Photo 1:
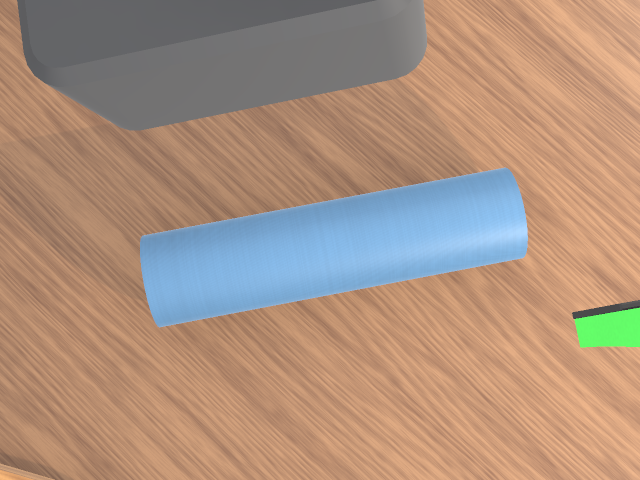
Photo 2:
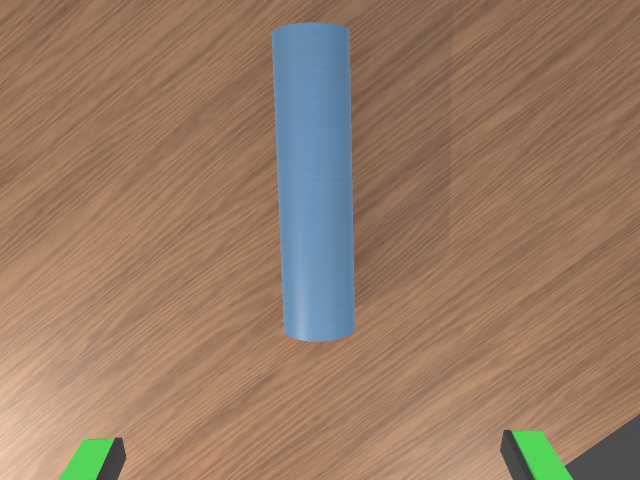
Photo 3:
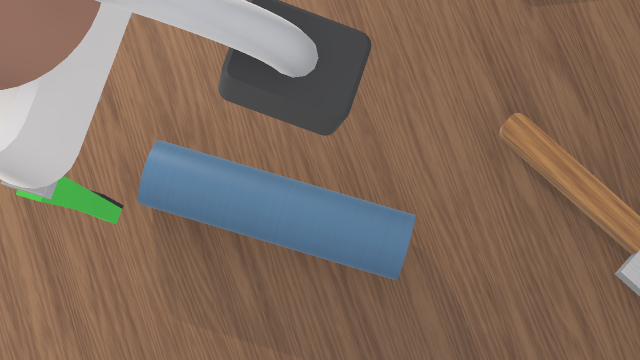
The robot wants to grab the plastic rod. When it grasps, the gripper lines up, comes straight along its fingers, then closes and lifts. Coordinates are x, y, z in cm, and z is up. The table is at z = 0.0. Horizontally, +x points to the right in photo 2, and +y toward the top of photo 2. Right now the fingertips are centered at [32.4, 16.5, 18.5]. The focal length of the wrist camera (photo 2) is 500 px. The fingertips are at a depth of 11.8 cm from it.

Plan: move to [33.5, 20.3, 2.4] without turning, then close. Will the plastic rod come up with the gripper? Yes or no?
Yes
